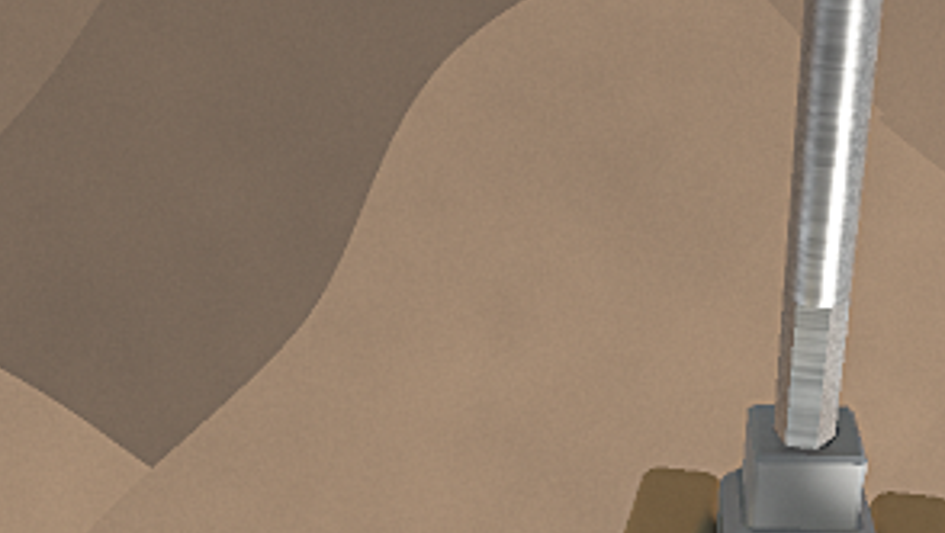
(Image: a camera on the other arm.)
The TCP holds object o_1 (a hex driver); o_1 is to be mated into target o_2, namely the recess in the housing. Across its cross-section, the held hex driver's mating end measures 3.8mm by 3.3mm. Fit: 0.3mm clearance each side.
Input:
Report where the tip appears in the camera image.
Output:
(803, 434)

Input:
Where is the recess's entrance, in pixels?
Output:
(806, 429)

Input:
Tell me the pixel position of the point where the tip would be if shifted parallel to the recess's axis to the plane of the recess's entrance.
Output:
(802, 449)

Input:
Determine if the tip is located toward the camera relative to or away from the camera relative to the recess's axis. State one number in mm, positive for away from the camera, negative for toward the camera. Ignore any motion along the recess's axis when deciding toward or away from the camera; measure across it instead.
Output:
-2.3

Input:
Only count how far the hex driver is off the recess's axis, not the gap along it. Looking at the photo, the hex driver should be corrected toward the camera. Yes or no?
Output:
No

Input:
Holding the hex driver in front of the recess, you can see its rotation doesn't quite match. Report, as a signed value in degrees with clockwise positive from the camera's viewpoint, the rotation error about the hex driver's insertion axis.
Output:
+13 degrees

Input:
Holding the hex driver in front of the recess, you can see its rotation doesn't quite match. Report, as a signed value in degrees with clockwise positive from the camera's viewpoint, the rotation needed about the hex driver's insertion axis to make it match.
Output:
-13 degrees

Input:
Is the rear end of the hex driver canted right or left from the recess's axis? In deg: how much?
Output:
left, 1°

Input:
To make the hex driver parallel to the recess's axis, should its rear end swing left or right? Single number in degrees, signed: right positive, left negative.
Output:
1
